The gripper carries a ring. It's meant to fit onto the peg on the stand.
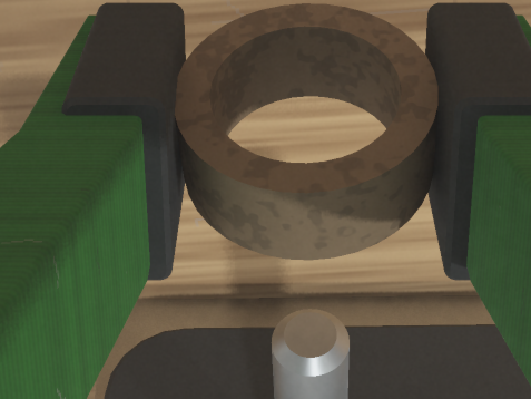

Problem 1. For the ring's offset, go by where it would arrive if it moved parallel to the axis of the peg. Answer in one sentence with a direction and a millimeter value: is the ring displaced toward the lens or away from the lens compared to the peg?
It is displaced 0.6 mm away from the lens.
